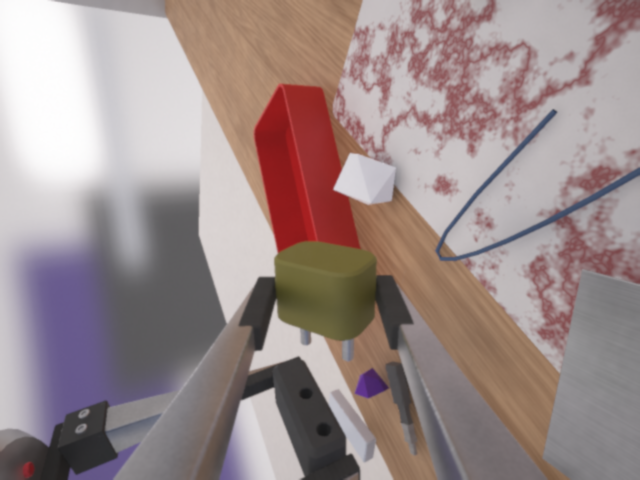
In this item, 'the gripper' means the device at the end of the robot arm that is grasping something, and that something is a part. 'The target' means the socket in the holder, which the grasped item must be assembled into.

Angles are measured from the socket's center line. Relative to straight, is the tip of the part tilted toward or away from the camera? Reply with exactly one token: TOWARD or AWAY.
TOWARD
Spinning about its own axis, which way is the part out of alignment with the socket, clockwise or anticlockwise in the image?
It's out anticlockwise.
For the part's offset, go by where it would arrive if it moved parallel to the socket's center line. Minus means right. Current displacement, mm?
-5 mm
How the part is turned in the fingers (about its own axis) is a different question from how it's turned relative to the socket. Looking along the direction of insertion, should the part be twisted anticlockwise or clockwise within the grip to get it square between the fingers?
anticlockwise
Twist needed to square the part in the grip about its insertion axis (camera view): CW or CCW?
CCW
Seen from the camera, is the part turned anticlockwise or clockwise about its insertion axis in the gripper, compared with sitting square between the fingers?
Clockwise
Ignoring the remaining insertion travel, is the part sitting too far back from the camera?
Yes.
